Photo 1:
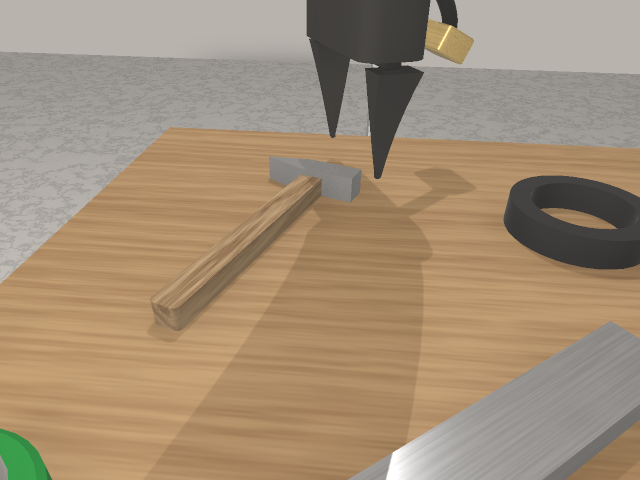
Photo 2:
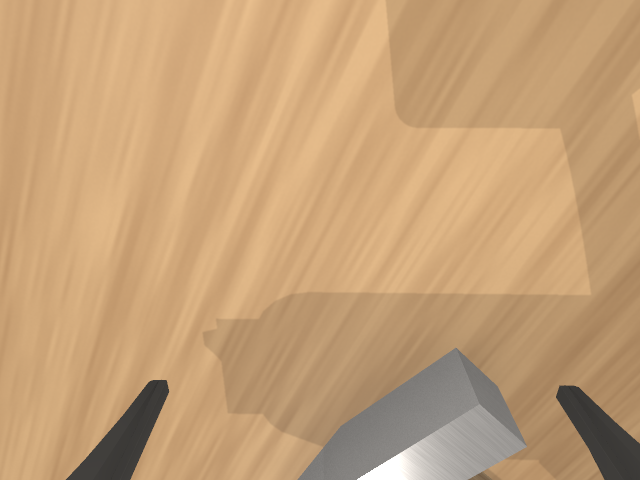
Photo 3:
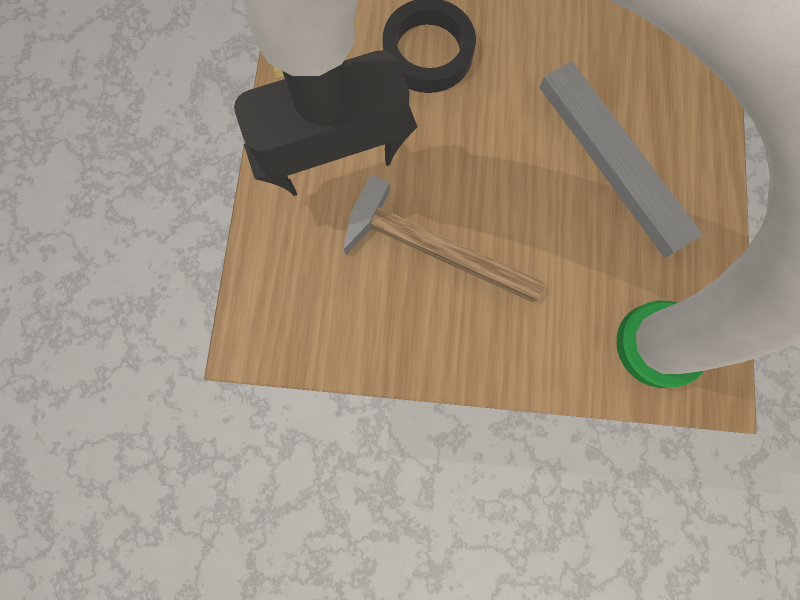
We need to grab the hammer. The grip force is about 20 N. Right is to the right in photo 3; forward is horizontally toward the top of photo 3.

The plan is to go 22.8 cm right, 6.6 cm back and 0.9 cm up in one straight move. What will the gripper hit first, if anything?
Nothing
